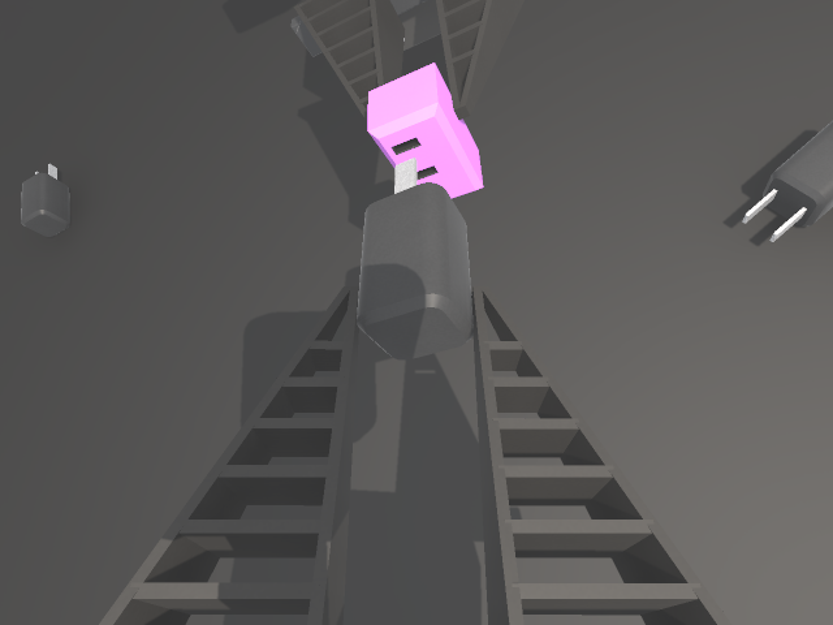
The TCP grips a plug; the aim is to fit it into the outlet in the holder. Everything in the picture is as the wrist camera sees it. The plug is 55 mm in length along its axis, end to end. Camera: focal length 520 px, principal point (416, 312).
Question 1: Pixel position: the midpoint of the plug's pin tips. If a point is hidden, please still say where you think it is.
(416, 177)
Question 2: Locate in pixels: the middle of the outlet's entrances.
(415, 160)
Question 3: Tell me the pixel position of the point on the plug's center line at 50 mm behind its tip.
(416, 316)
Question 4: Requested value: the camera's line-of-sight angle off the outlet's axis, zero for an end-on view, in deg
45°
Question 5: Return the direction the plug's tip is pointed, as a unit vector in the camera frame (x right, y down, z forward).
[0.00, -0.82, 0.57]
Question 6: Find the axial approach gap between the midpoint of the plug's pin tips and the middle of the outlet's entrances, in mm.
7.5 mm
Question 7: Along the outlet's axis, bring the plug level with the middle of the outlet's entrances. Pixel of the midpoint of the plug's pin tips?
(415, 159)
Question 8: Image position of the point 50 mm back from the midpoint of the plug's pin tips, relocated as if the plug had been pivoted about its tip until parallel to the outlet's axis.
(424, 328)
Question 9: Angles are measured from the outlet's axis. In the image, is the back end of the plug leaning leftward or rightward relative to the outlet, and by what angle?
Leftward, 2°
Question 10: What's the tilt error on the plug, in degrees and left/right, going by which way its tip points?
2° right
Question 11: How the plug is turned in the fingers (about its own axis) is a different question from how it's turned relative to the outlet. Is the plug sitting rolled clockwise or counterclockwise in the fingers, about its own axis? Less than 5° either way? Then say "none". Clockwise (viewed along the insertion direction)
counterclockwise
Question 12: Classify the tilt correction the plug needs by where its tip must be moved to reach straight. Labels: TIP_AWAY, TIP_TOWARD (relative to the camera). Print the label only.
TIP_TOWARD
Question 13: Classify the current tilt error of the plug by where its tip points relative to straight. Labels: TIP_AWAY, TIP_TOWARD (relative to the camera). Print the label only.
TIP_AWAY
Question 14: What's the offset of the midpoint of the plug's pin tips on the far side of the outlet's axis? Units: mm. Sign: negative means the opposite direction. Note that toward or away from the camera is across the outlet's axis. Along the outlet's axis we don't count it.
-0.5
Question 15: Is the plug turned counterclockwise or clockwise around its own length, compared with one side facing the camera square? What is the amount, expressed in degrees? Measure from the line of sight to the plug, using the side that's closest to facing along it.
counterclockwise, 27°
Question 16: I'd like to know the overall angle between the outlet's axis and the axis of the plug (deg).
7°
